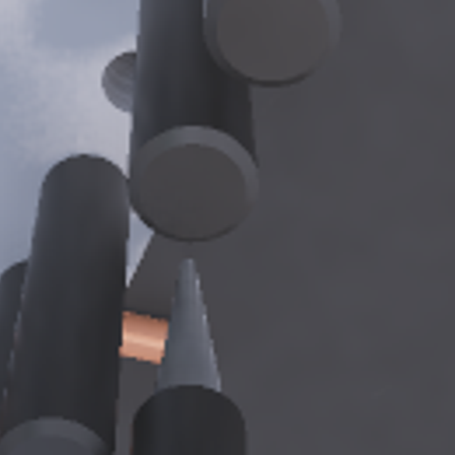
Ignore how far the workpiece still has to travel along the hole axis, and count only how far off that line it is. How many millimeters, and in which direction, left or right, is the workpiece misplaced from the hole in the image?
6.2 mm, right

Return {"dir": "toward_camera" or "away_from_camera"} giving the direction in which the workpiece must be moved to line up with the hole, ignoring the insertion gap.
{"dir": "toward_camera"}

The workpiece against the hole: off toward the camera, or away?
away
